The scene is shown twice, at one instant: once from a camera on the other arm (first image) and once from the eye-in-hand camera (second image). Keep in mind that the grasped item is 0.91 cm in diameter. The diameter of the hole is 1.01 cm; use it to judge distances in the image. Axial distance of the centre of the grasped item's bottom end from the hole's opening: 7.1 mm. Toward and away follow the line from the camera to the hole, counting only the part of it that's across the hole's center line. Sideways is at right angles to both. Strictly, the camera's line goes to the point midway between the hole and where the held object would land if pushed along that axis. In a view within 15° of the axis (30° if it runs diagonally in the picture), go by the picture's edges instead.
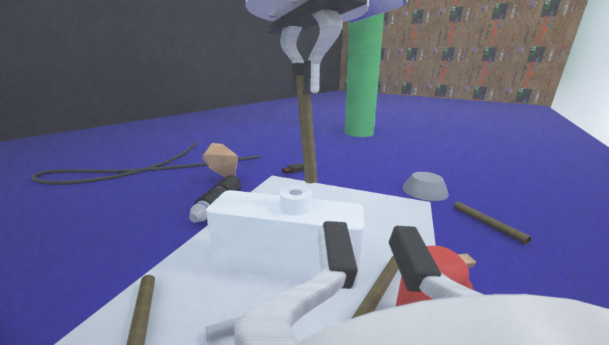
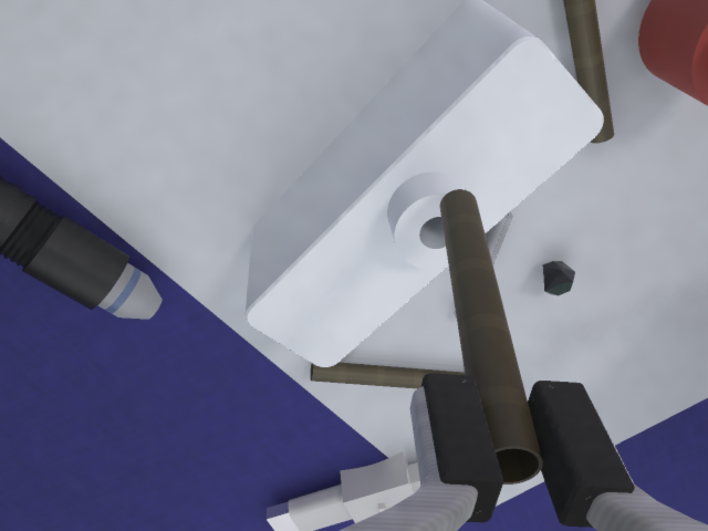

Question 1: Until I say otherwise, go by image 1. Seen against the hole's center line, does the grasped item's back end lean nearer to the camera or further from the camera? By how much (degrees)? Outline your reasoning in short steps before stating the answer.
If it were straight, the grasped item would be seen about 66° from end-on
It's seen about 72° from end-on
Its back end leans 72 - 66 = 6° further from the camera, so its tip points nearer to the camera
Answer: 6 deg further
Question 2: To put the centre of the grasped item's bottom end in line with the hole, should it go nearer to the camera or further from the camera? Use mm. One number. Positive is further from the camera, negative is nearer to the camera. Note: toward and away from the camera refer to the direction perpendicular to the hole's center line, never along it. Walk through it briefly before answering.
Image 1: tip at (311, 181), hole at (295, 192)
Image 2: tip at (458, 205), hole at (438, 233)
Let g be the gap along the axis, d the offset away from image 1's camera, and s the offset to the right in image 1
s ≈ 11.4 mm
In image 1 it looks 8.1 mm out along the axis: 0.9 g + 0.44 d - 0.01 s = 8.1
In image 2 it looks -4.3 mm out along the axis: 0.55 g - 0.7 d - 0.46 s = -4.3
Solving: g = 7.1 mm, d = 4.2 mm
Answer: -4.2
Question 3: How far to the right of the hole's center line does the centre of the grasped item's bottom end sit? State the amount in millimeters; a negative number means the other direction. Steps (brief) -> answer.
Tip at (311, 181), hole at (295, 192)
Gap along the axis ≈ 7.1 mm
Pushed straight in, it lands at (311, 190)
Its miss has a component of 15.3 px to the right
Scale that way ≈ 1.34 px/mm
Offset = 15.3 / 1.34 = 11.4 mm
Answer: 11.4
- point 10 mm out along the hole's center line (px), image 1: (295, 179)
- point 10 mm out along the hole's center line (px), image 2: (446, 253)
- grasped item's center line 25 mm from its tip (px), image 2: (470, 265)
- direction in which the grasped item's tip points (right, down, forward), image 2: [0.03, -0.59, 0.81]
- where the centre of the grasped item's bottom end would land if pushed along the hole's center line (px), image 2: (451, 192)
